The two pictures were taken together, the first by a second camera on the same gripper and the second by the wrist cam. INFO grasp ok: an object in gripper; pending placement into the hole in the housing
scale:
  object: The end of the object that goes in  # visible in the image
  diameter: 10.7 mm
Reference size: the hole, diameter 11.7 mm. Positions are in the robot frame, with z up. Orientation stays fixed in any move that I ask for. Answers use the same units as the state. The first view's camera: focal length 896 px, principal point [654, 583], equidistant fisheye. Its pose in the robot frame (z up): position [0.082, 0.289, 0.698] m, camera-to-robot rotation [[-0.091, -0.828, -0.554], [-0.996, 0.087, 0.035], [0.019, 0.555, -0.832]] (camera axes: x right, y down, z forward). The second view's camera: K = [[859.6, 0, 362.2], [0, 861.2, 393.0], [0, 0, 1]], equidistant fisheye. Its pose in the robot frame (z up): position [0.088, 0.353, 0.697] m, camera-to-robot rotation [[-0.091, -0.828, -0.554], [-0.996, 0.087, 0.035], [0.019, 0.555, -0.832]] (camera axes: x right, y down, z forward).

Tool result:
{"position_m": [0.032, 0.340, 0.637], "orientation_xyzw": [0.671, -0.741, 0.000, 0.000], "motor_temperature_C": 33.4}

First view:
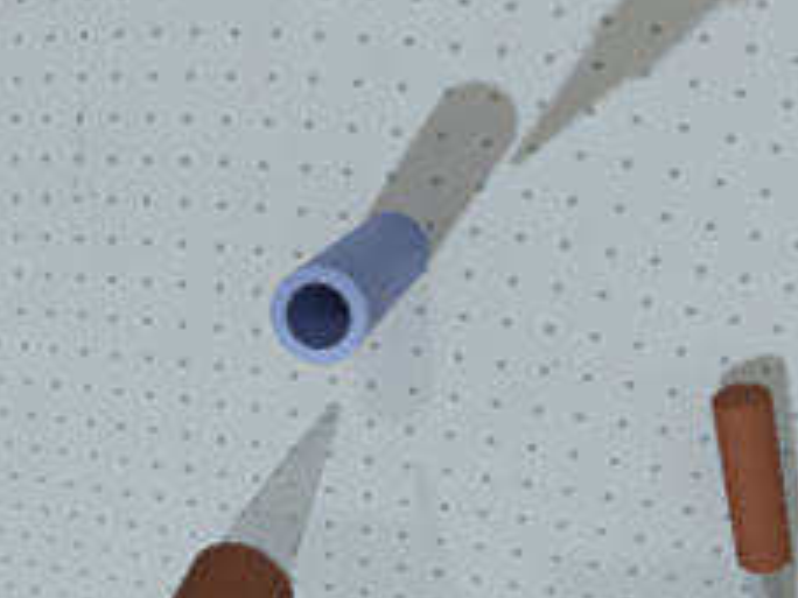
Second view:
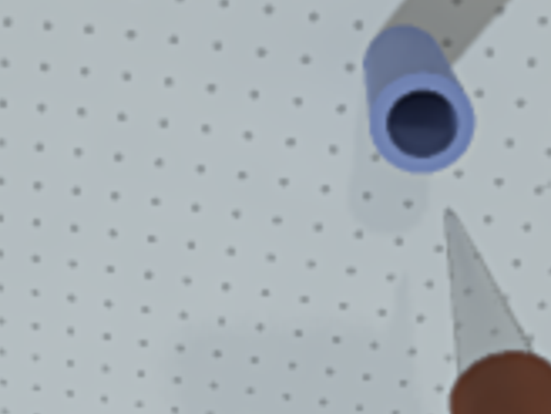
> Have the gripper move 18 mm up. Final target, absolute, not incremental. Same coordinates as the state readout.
[0.032, 0.340, 0.655]
